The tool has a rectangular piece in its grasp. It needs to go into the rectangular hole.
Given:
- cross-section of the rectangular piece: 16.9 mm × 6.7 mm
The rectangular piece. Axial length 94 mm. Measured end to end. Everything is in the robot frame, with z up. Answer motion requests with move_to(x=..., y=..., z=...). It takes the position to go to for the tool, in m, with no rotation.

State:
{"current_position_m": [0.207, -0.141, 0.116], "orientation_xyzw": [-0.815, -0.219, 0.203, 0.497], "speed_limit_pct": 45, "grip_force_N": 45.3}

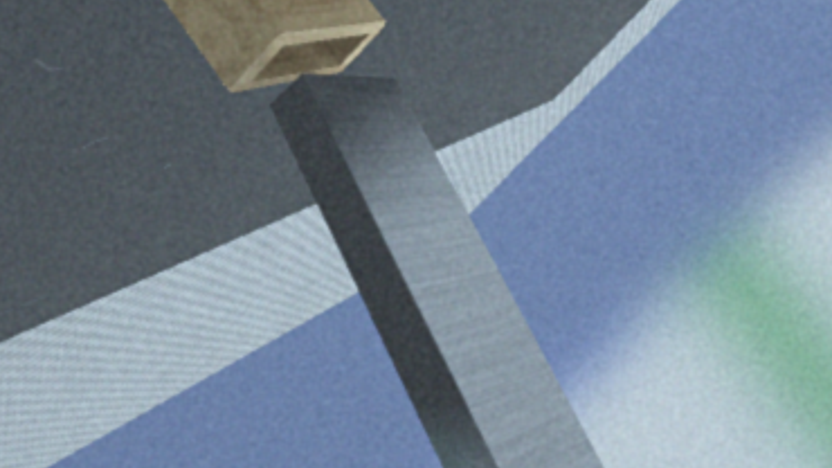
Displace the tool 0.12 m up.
move_to(x=0.207, y=-0.141, z=0.236)

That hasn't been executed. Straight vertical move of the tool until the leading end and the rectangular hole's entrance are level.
move_to(x=0.207, y=-0.141, z=0.111)
